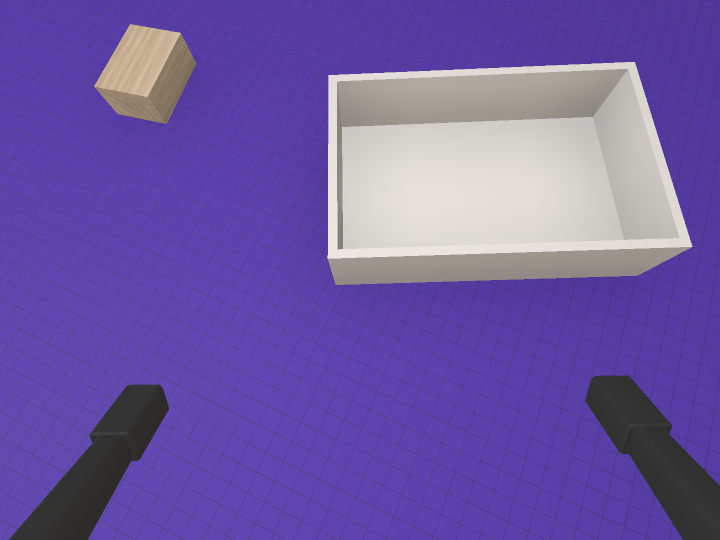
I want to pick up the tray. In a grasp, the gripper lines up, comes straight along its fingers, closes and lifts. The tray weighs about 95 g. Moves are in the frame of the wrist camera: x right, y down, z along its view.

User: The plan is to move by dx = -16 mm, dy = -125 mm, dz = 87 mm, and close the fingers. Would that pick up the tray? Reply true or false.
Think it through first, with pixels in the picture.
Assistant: Open fingertips: (219, 74) and (450, 65)
Their height above the table: 44 mm
Way in: clear.
Between the pads: nothing. They close 7 mm short of it.
Answer: false
